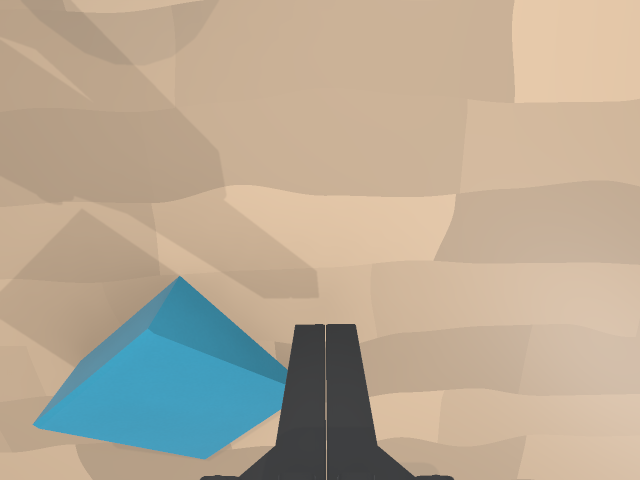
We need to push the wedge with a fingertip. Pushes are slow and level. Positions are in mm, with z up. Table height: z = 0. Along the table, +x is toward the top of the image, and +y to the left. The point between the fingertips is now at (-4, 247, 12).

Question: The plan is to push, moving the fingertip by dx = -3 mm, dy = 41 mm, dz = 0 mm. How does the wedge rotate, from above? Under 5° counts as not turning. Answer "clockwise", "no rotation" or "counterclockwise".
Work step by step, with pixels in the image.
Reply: The push goes from (325, 336) to (185, 344).
In the image, it goes mostly left.
The center of mass is at (168, 379). Projected to the push's height, it's at (165, 387).
The push's line passes above the center of mass.
Pushing left, above the center of mass, turns it counterclockwise.
Answer: counterclockwise

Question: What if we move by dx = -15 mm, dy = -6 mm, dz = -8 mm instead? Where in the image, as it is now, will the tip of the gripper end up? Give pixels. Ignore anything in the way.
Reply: (344, 358)

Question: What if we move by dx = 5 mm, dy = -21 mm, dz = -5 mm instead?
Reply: (397, 314)

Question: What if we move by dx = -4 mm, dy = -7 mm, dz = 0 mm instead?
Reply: (348, 348)
